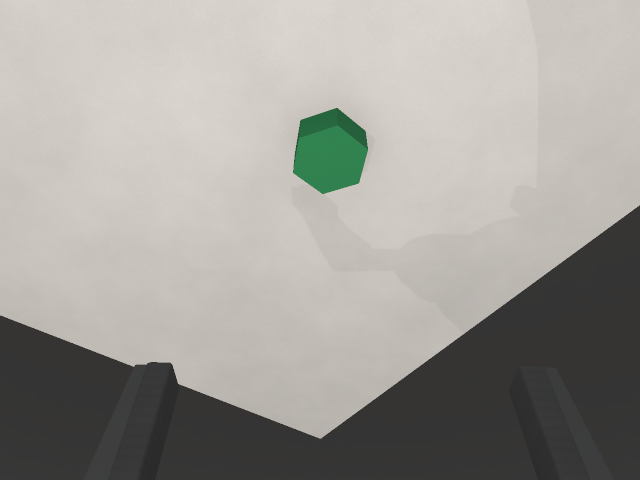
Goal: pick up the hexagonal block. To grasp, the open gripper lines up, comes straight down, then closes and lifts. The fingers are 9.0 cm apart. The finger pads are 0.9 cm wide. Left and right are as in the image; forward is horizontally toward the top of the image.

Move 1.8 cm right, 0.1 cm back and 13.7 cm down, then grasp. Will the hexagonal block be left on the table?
No.
